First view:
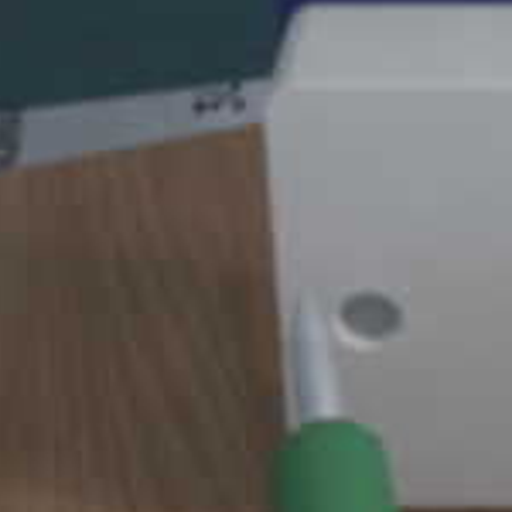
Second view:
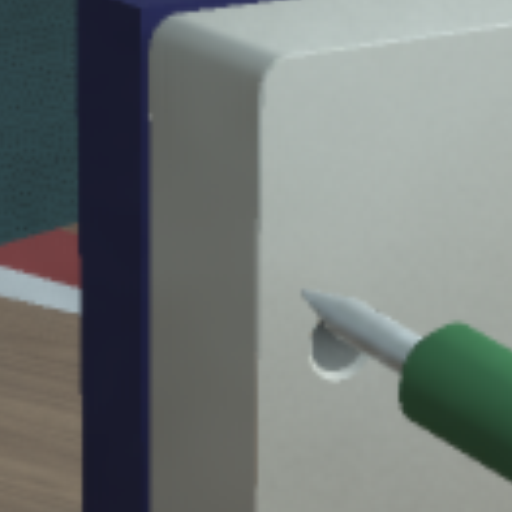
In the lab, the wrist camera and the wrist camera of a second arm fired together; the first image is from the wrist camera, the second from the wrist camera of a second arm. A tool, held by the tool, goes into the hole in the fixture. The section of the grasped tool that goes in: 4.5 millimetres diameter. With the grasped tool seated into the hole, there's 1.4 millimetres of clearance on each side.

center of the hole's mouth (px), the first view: (368, 322)
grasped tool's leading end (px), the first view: (302, 289)
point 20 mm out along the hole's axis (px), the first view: (361, 457)
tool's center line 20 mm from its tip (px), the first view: (325, 450)
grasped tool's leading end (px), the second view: (302, 292)
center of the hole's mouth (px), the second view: (342, 341)
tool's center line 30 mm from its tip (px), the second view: (502, 410)
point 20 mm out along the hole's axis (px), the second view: (444, 393)
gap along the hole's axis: 3.4 mm
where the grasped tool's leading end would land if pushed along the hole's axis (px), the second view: (286, 284)
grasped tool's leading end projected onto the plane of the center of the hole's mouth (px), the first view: (305, 271)

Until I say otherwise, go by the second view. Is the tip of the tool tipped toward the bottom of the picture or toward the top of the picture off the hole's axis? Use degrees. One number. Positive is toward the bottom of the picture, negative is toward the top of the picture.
-4

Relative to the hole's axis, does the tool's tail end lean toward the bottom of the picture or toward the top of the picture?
down

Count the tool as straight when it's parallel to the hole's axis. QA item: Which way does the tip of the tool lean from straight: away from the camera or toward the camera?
The tip leans 16° toward the camera.

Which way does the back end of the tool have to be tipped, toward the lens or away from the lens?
Toward the lens

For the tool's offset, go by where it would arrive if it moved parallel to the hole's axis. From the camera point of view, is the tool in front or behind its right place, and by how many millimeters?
In front, 10.4 mm

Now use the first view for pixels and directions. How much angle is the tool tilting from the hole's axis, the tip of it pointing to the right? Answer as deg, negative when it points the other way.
-13

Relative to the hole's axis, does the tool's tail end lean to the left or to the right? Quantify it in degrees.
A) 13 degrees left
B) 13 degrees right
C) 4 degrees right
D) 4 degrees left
B
